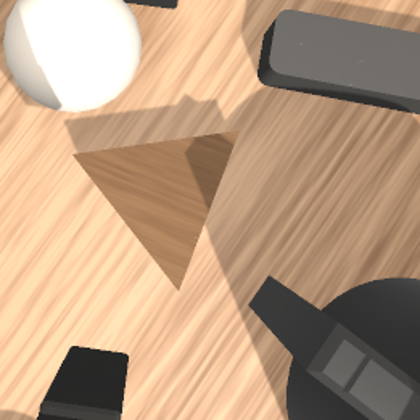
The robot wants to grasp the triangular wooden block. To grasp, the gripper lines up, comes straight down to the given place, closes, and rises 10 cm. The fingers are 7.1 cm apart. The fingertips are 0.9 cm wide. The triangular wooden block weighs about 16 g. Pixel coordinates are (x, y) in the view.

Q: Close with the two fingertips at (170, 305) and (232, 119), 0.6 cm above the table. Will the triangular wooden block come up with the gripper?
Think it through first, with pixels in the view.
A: Way in: clear.
The fingers overlap it by 1.2 cm from their tips.
Width at the pads: 5.7 cm
Once gripped, the pads press on it head-on.
Weight: about 16 g
Center of mass: (162, 191), 1.6 cm horizontally from the middle of where it's gripped
The pads can hold that.
Answer: Yes
